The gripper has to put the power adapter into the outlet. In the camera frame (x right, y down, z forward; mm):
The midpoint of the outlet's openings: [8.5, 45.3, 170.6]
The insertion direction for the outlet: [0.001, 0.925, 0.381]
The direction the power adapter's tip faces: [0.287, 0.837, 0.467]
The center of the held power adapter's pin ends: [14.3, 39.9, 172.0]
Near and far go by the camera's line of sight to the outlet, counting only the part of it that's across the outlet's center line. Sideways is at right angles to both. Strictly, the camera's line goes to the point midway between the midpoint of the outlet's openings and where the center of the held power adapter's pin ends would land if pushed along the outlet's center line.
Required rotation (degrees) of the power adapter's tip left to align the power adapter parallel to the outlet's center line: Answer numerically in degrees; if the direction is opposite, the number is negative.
16

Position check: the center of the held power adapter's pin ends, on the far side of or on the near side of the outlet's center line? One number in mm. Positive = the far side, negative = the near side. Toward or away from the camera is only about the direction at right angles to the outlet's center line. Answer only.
3.8

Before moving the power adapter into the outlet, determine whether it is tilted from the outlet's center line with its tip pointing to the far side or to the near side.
Far side

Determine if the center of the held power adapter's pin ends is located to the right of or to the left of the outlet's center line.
Right
